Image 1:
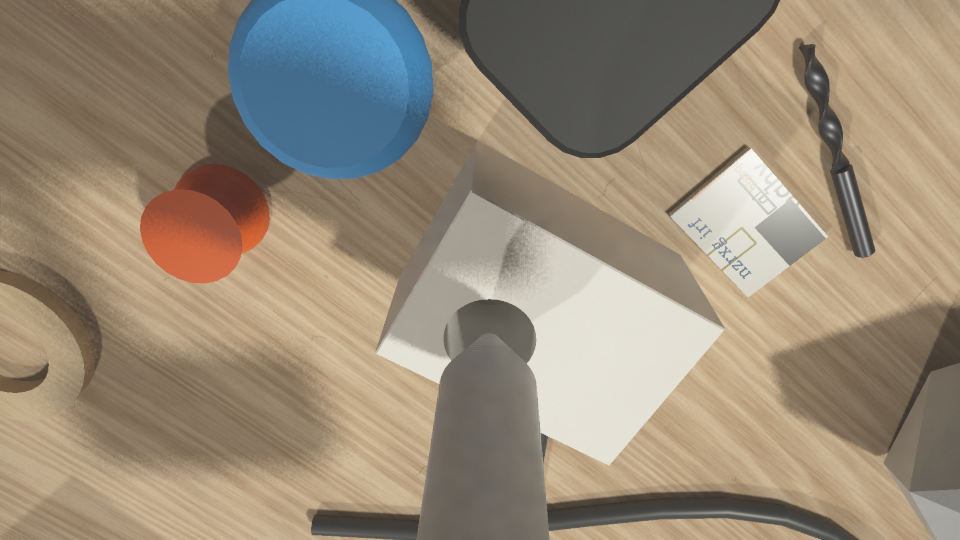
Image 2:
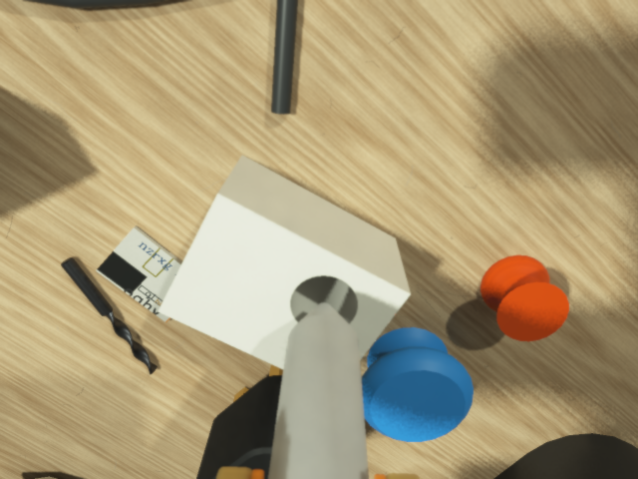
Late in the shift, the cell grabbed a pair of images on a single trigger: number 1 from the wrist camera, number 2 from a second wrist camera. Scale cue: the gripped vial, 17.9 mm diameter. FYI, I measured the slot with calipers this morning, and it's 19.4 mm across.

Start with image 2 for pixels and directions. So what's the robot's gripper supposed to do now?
It's lined up and straight, so guide it straight in.
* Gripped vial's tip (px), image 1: (489, 342)
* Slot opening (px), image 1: (489, 340)
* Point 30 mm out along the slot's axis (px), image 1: (486, 434)
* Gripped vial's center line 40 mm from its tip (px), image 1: (485, 482)
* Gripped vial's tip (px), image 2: (324, 309)
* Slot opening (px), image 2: (323, 305)
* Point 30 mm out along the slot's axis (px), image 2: (321, 377)
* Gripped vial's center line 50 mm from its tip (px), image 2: (319, 456)
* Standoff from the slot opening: 0.002 m
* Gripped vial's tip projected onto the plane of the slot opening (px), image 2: (324, 306)
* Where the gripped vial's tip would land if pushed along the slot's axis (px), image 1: (489, 338)
